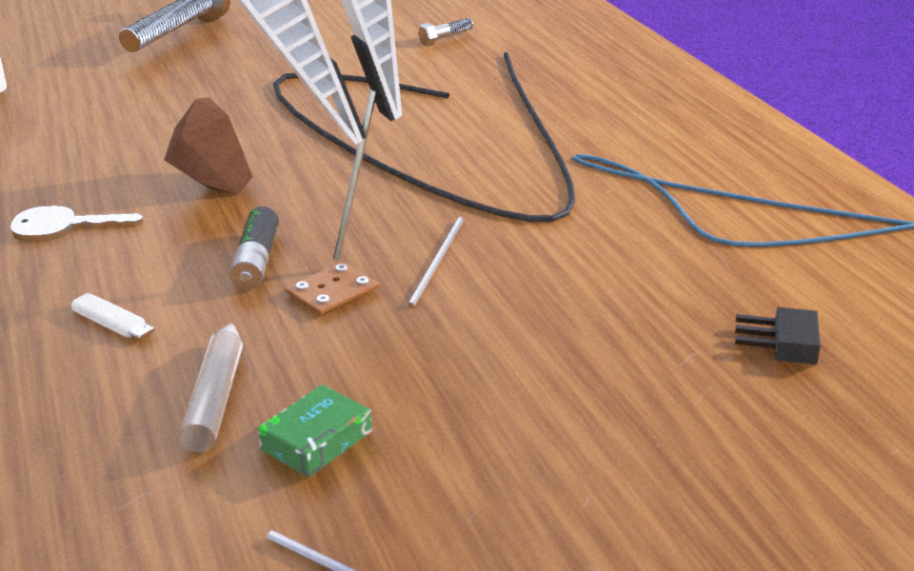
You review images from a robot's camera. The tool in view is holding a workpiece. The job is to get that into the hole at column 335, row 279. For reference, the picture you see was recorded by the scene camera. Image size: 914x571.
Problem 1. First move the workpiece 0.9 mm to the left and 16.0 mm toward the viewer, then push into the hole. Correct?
Not yet. Tilt the workpiece's rear end 16° to the left and 13° toward the viewer, pivoting on its lower end. Turn it 10° anticlockwise, as seen from its rear end. Then make that move, and push it straight in.
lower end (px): [336, 259]
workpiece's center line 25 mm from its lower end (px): [348, 205]
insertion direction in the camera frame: [0.01, 0.85, 0.53]
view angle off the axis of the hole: 59°
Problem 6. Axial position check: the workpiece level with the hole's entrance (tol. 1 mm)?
yes
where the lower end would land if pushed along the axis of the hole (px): [336, 260]
